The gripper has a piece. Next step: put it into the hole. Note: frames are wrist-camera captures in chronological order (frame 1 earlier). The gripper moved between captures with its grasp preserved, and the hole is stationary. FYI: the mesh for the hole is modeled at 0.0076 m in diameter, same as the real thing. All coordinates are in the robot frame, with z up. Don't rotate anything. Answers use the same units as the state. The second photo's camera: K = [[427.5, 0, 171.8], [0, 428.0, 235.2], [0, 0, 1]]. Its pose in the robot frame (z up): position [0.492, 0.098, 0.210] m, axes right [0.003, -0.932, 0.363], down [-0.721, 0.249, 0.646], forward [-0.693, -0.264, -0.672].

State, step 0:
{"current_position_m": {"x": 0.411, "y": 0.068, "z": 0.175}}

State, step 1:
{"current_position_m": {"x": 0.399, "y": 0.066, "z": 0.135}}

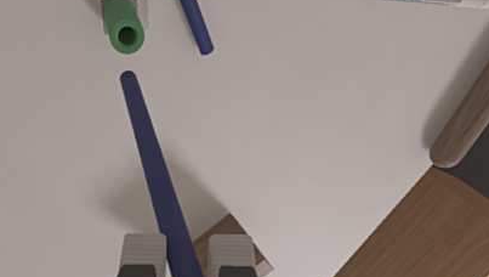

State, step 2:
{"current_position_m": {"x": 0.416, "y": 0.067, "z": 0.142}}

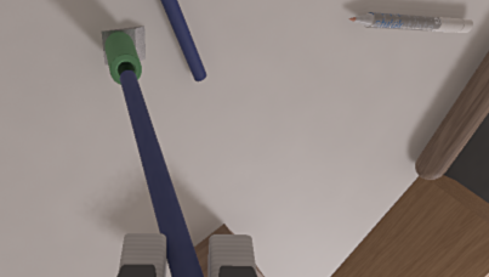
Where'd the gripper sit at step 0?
{"x": 0.411, "y": 0.068, "z": 0.175}
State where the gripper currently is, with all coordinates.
{"x": 0.416, "y": 0.067, "z": 0.142}
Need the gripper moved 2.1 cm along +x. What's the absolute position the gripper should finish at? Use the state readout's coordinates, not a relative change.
{"x": 0.437, "y": 0.067, "z": 0.142}
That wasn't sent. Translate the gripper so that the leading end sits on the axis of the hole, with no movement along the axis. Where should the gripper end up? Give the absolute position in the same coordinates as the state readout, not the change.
{"x": 0.416, "y": 0.067, "z": 0.142}
